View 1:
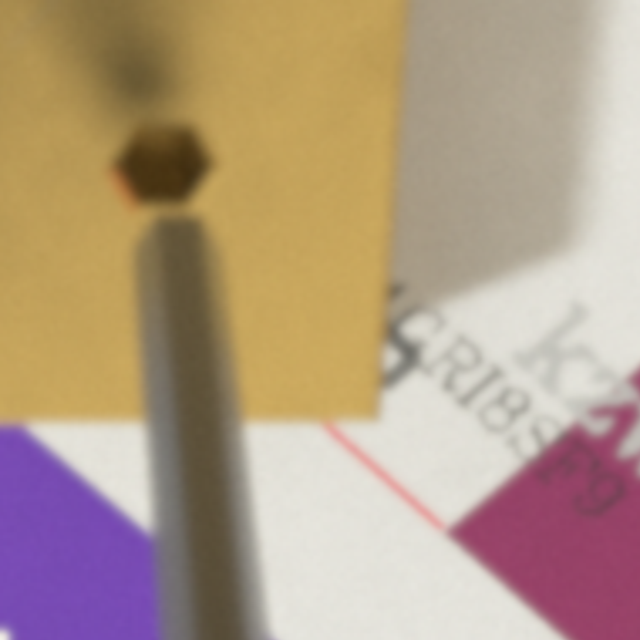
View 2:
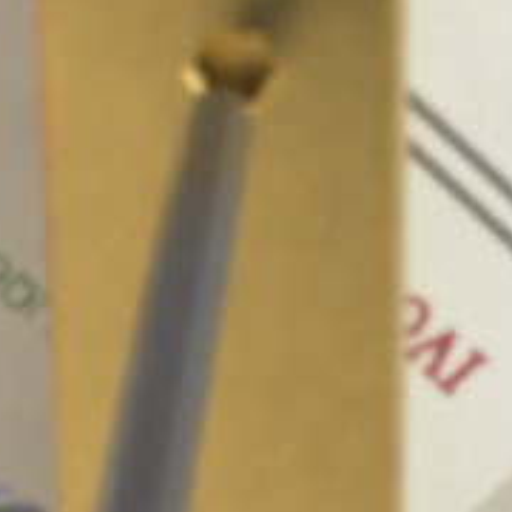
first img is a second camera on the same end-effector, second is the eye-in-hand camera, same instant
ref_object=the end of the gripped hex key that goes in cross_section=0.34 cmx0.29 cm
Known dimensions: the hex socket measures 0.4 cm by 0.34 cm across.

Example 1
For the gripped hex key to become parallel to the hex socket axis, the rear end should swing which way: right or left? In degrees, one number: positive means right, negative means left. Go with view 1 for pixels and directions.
1
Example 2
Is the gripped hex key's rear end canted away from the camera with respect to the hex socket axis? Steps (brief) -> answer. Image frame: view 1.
Tip at (176, 248)
20 mm back along its center line: (199, 478)
If it were straight, that would be at (219, 506)
The difference has a component of 29.6 px towards the camera
At about 25.82 px/mm, that's 29.6 / 25.82 = 1.1 mm
Its rear end leans asin(1.1 / 20) = 3° that way, so its tip points away from the camera
Answer: No
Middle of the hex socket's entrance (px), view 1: (165, 170)
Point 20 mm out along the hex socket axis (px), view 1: (204, 409)
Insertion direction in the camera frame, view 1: [0.01, -0.50, 0.87]
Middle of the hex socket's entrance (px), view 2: (232, 72)
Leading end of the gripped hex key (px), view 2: (217, 119)
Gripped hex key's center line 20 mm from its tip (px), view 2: (180, 310)
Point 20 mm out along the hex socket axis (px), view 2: (181, 225)
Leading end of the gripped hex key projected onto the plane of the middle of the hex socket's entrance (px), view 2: (233, 71)
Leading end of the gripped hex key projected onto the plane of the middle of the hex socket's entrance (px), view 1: (164, 171)
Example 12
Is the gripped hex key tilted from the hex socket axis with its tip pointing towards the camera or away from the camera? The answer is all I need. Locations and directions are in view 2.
Towards
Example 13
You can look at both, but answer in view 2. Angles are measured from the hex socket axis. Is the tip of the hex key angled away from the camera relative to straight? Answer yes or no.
no
